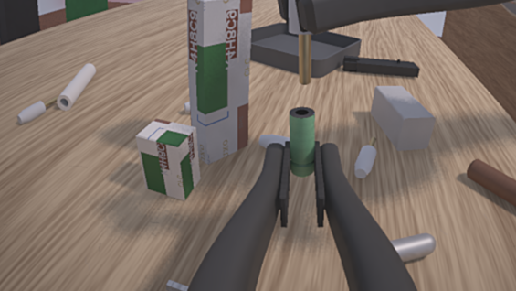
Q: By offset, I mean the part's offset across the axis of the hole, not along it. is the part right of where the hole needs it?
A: yes
